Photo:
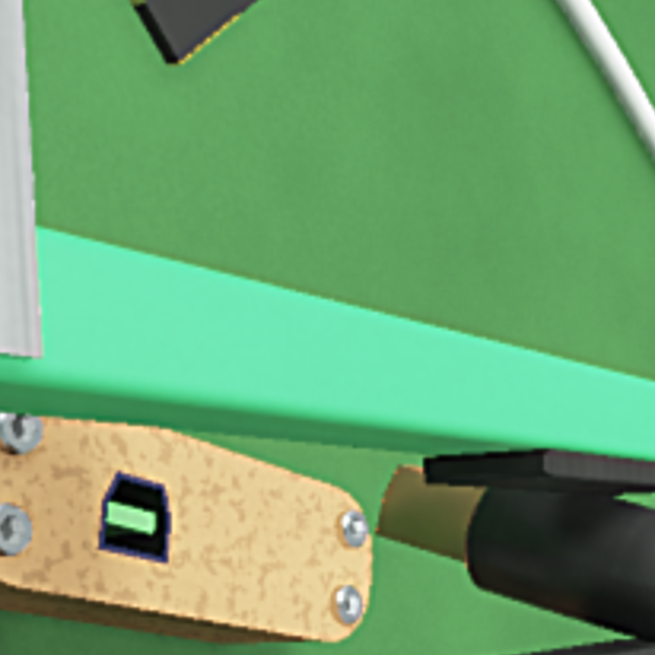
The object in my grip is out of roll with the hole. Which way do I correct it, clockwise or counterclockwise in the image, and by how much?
Clockwise, by 11°.
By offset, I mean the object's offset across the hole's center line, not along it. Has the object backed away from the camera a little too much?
No
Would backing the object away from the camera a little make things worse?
No
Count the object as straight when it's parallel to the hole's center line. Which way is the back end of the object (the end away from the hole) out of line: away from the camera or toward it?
Toward it
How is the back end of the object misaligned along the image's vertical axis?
Tilted down
